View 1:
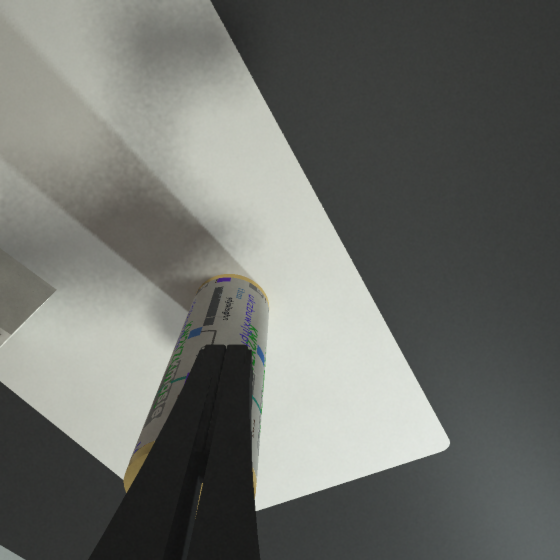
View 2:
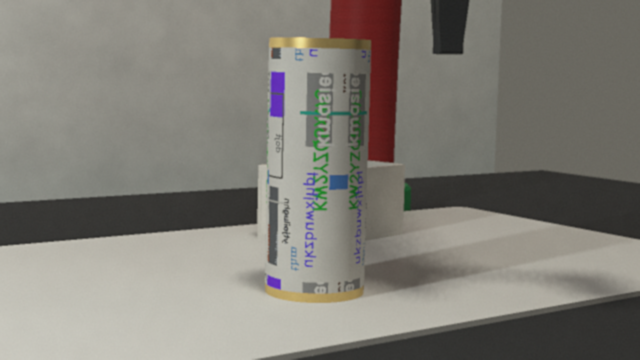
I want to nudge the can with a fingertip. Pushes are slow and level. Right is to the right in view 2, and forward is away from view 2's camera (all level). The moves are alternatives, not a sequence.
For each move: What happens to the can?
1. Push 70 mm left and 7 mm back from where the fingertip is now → It starts to tip over.
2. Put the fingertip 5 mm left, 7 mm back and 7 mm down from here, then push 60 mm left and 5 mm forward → It starts to tip over.
